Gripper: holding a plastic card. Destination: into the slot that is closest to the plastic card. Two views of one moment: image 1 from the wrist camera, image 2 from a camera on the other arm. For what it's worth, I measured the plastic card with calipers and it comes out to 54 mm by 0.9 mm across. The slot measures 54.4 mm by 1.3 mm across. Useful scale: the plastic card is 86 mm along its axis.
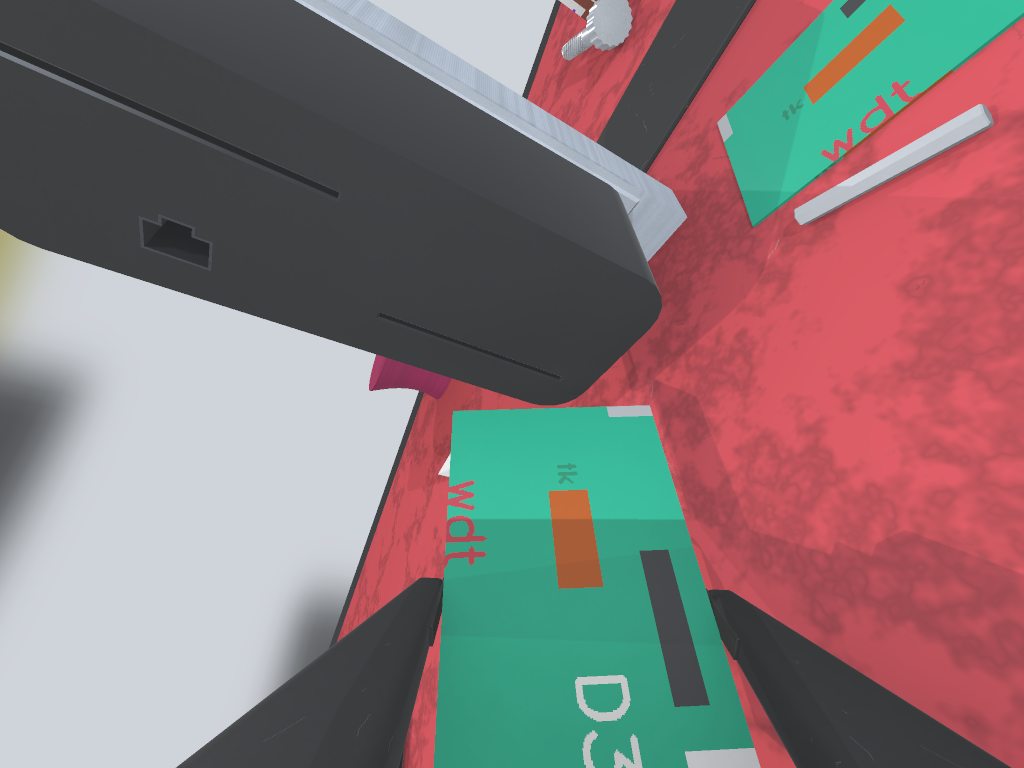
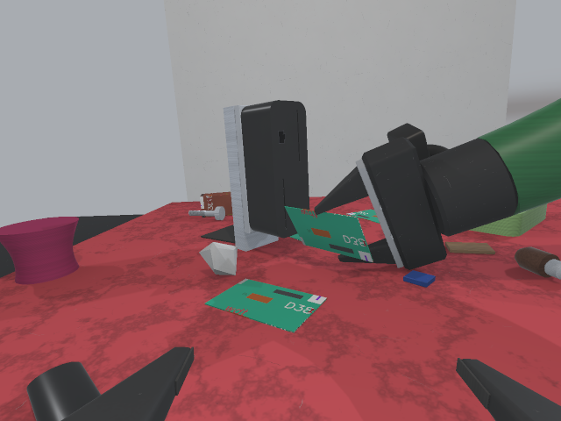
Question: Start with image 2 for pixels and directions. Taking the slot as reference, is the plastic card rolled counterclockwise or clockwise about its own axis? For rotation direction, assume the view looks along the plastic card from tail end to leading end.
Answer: Counterclockwise
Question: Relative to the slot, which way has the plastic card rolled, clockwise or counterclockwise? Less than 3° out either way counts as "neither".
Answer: Counterclockwise
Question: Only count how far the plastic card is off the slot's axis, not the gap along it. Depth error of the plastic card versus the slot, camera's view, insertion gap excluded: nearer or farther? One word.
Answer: farther
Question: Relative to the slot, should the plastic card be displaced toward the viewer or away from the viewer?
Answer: Toward the viewer
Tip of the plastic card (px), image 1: (551, 408)
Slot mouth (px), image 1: (477, 350)
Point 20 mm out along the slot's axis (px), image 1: (477, 408)
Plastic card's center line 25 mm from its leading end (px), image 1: (562, 491)
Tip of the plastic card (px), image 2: (294, 226)
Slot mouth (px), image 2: (285, 204)
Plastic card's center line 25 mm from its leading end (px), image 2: (312, 229)
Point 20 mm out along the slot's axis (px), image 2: (298, 206)
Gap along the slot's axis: 12.4 mm
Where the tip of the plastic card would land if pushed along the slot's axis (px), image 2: (286, 224)
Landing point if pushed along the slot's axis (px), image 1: (547, 374)
